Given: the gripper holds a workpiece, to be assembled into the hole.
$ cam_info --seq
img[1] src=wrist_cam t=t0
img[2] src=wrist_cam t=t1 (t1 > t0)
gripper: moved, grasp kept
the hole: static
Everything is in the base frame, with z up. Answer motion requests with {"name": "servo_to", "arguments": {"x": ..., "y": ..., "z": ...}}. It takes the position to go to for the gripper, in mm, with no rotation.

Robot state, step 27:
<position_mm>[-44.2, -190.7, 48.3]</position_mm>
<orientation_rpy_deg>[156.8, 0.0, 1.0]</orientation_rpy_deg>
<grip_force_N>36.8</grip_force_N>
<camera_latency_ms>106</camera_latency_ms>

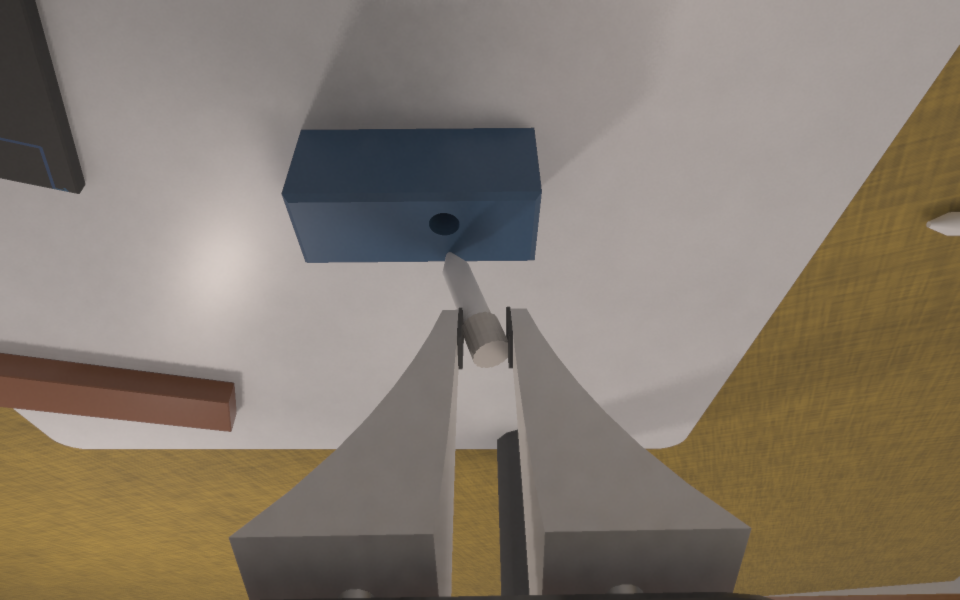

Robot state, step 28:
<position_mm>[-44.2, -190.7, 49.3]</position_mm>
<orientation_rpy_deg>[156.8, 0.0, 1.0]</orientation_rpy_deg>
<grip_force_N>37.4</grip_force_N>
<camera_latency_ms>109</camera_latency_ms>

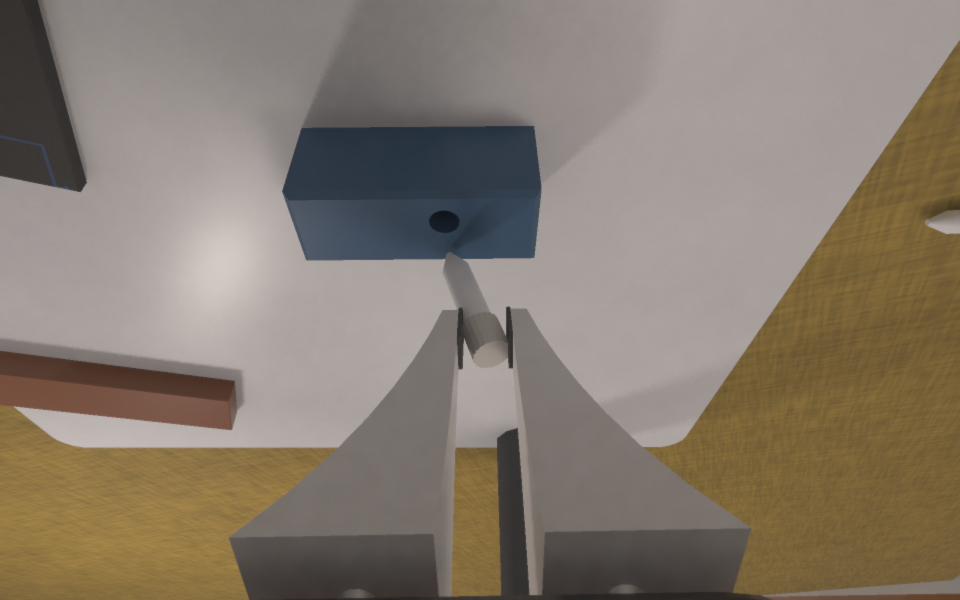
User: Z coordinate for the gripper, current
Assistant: 49.3
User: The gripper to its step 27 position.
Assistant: {"name": "servo_to", "arguments": {"x": -44.2, "y": -190.7, "z": 48.3}}
